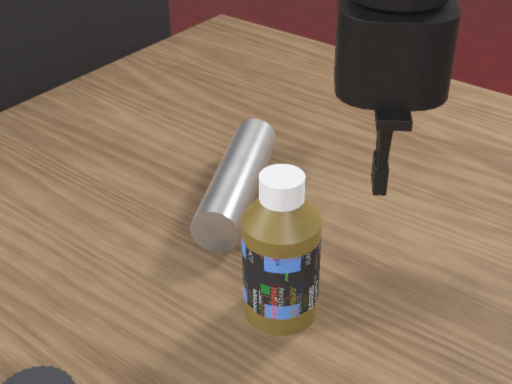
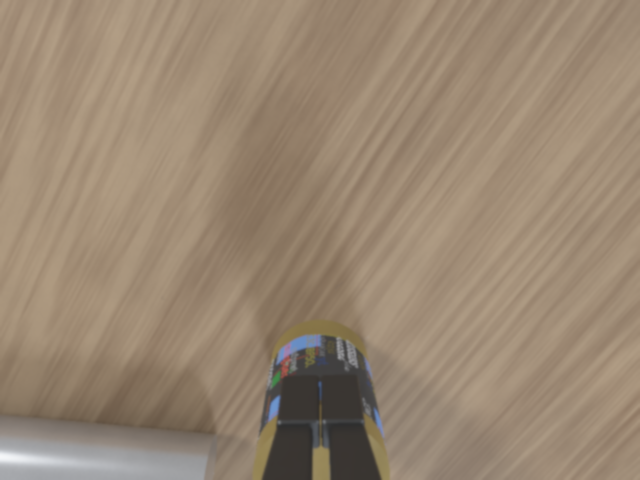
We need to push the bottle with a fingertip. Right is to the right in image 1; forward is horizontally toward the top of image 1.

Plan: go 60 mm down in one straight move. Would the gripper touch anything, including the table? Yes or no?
No
